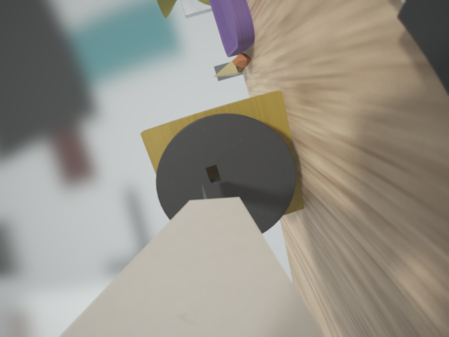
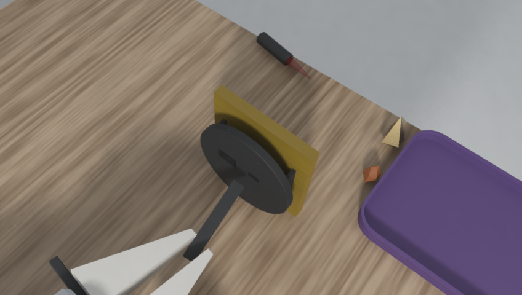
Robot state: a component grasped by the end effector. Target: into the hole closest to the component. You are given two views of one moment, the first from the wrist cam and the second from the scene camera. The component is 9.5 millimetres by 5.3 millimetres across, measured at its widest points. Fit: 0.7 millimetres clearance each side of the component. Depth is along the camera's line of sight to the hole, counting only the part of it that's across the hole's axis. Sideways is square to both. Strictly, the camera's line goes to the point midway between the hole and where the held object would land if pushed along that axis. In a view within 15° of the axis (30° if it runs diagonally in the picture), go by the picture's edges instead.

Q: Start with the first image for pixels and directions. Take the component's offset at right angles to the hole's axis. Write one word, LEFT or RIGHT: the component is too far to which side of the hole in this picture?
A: LEFT
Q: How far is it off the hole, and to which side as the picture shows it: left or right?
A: 4.2 mm to the left
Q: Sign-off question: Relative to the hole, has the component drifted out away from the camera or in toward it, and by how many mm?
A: Out away from the camera, 4.2 mm
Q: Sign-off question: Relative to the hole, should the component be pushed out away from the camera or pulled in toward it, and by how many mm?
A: In toward the camera, 4.2 mm
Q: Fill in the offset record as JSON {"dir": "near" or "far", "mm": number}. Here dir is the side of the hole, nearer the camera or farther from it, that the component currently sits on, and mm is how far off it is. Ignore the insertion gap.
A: {"dir": "far", "mm": 4.2}
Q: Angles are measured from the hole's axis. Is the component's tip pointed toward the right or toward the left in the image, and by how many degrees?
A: Toward the left, 6°
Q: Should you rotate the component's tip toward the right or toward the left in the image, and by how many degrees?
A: Toward the right, 6°
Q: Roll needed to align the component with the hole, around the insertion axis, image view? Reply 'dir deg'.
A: ccw 11
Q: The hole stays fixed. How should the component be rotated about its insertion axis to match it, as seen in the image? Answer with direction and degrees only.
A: counterclockwise 11 degrees
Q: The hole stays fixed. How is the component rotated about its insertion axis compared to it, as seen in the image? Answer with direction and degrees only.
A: clockwise 11 degrees
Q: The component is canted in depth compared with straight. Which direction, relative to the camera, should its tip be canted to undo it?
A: Toward the camera
